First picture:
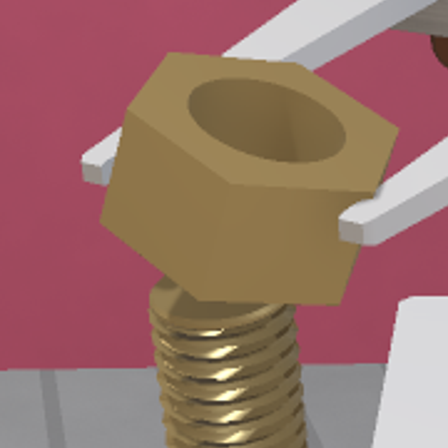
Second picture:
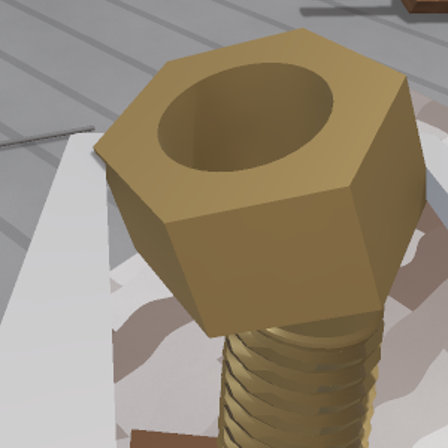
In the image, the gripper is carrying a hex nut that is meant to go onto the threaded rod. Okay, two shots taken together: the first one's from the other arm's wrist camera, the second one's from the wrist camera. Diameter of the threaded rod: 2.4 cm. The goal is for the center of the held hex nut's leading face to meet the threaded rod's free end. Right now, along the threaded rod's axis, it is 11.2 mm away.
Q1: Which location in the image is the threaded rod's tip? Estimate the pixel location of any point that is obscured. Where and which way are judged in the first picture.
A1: (219, 287)
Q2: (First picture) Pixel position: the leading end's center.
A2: (236, 230)
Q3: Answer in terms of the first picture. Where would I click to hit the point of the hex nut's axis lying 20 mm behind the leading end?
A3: (266, 121)
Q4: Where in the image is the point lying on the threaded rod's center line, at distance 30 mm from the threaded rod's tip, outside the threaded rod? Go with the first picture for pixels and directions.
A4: (200, 113)
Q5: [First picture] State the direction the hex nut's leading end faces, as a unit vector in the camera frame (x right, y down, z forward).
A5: [-0.24, 0.88, 0.40]
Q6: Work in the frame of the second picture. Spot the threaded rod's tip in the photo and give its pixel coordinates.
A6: (305, 287)
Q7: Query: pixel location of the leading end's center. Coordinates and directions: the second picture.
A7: (277, 222)
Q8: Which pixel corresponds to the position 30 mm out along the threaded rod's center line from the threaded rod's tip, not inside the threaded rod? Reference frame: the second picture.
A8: (323, 109)
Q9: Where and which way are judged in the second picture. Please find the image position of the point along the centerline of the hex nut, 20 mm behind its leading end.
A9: (243, 115)
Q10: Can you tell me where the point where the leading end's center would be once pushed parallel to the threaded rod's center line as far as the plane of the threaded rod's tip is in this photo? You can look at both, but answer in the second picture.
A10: (272, 285)
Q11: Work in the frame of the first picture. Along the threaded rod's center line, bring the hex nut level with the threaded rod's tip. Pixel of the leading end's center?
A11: (243, 294)
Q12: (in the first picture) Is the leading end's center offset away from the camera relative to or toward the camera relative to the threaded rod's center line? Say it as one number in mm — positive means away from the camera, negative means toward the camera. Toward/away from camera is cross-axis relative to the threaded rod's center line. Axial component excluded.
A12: -3.6
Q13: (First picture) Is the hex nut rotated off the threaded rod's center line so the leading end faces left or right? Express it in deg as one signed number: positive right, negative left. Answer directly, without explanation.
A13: -19
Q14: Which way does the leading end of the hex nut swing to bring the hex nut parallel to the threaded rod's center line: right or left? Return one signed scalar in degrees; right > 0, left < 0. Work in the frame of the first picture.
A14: 19
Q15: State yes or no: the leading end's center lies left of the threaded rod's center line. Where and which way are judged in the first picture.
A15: No
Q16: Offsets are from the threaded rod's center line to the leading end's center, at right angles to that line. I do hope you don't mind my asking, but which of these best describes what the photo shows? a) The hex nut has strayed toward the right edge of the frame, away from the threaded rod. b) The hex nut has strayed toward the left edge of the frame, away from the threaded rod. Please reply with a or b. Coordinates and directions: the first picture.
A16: a
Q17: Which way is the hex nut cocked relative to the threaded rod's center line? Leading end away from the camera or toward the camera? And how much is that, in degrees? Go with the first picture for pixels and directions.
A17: Away, 8°
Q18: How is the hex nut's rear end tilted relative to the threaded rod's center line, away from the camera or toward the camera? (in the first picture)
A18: Toward
